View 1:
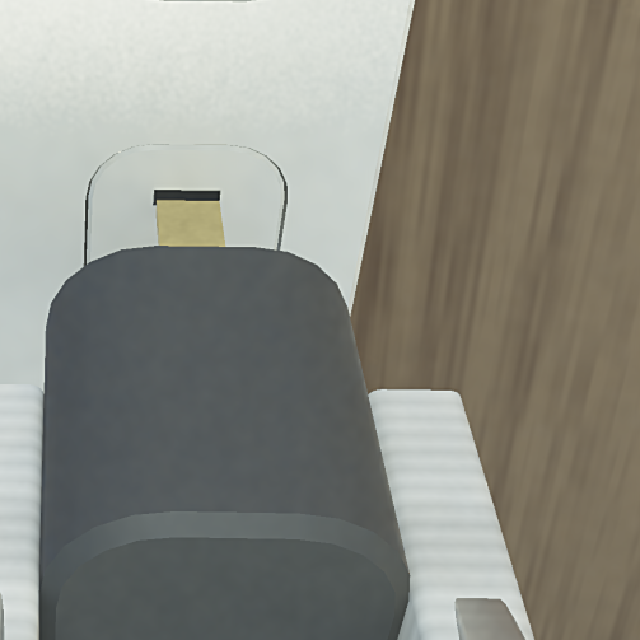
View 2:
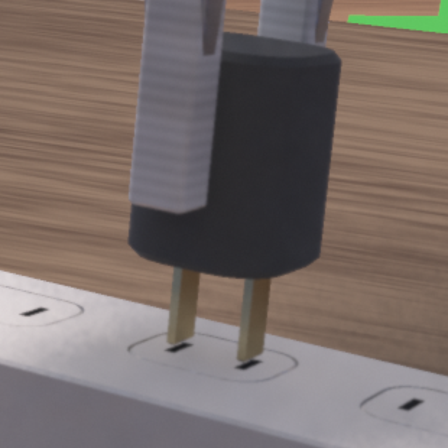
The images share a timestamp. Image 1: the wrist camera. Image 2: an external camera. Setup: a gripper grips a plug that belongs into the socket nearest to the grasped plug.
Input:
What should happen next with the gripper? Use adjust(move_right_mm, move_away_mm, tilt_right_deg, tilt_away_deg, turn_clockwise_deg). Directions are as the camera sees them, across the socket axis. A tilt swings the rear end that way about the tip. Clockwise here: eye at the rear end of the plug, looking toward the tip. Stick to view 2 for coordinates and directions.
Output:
adjust(-0.1, 0.0, 0, 0, 0)
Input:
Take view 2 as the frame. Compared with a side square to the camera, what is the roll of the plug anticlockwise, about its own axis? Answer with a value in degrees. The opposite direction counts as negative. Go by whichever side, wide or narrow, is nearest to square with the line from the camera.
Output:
-27.2
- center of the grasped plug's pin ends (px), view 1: (182, 254)
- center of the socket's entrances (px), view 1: (182, 248)
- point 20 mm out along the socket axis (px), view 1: (194, 377)
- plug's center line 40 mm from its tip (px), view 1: (211, 551)
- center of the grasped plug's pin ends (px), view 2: (214, 349)
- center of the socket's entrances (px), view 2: (213, 356)
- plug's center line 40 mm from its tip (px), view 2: (239, 102)
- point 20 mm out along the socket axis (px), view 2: (226, 234)
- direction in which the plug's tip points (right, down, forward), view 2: [-0.11, 0.98, 0.18]
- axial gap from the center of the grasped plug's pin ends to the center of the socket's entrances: 1.1 mm
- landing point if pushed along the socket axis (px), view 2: (213, 356)
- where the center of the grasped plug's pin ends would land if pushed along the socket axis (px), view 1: (182, 248)
